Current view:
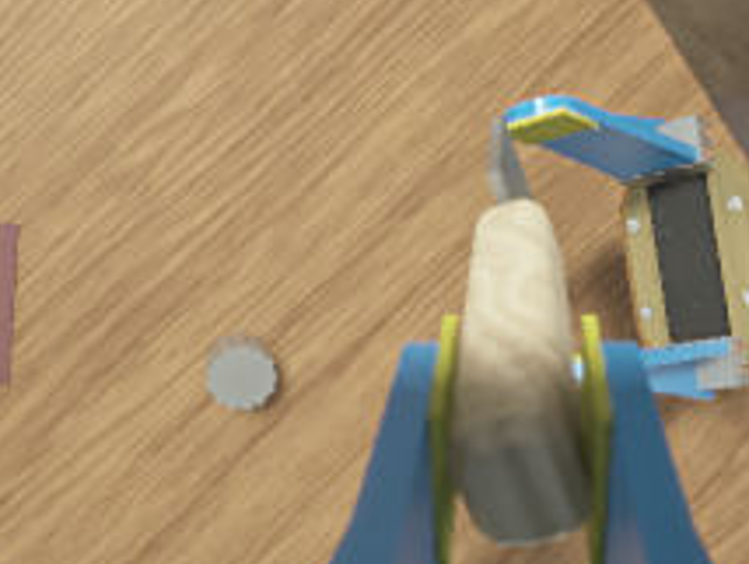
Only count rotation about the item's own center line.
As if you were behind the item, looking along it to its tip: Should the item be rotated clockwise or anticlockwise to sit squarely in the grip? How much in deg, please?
Clockwise, 19°
